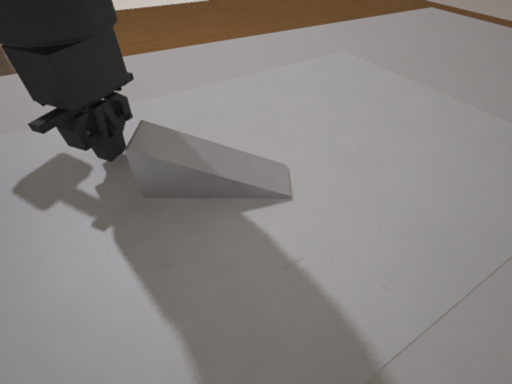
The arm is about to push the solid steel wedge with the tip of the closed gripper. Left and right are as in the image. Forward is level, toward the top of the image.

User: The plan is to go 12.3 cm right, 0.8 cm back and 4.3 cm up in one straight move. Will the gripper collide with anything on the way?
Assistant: Yes.
